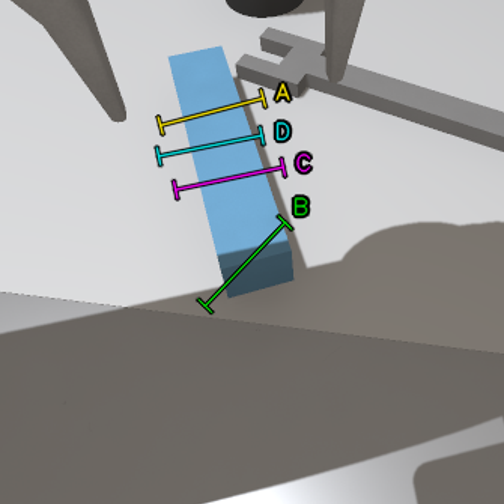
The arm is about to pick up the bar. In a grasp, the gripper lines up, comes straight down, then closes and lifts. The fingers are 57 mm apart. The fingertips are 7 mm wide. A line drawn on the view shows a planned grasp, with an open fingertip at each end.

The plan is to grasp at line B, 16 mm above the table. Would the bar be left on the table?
Yes
